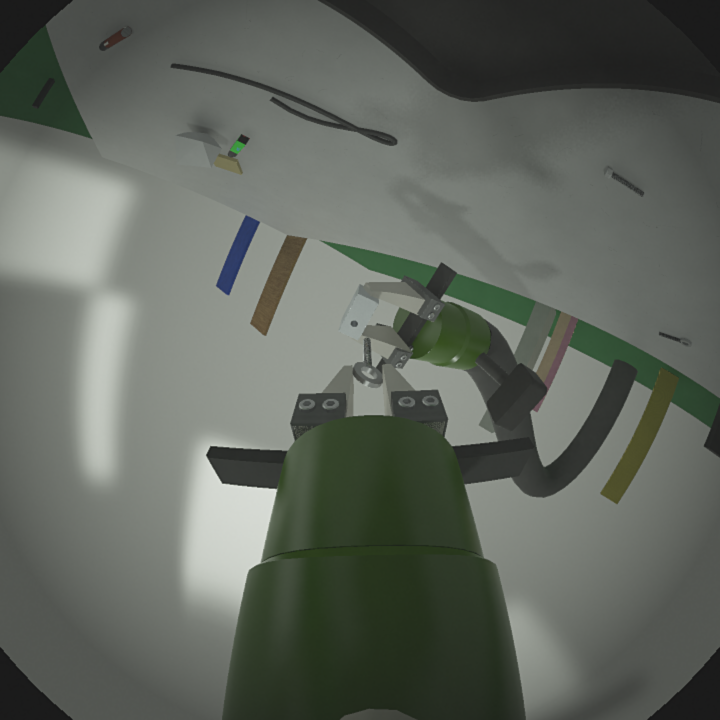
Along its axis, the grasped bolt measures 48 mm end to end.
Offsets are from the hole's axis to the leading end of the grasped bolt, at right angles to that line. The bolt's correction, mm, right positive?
-9.5 mm
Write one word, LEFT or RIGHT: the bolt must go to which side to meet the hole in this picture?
LEFT
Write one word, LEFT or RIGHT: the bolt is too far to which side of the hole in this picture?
RIGHT
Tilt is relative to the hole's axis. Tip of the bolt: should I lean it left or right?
Right.
